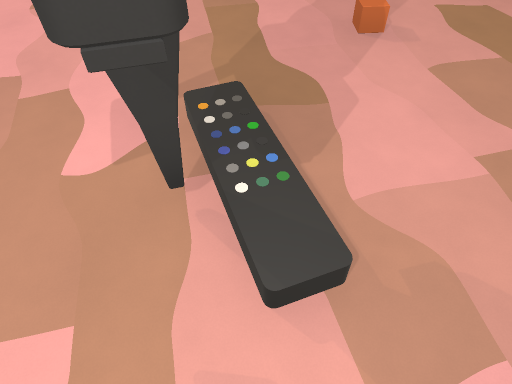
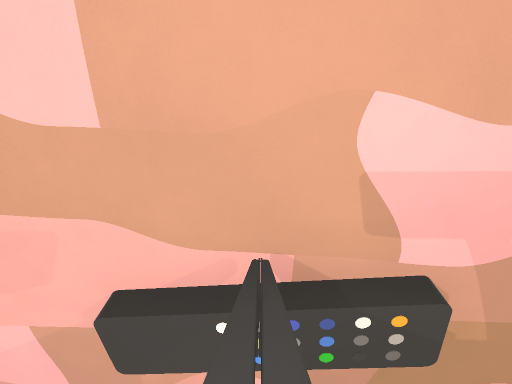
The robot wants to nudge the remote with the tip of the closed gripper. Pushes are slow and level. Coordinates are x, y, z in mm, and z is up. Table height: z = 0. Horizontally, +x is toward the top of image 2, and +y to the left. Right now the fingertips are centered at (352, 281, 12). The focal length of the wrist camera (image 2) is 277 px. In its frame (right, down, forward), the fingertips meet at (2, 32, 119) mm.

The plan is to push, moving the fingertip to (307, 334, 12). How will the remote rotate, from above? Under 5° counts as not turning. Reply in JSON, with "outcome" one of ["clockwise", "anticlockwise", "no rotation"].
{"outcome": "anticlockwise"}
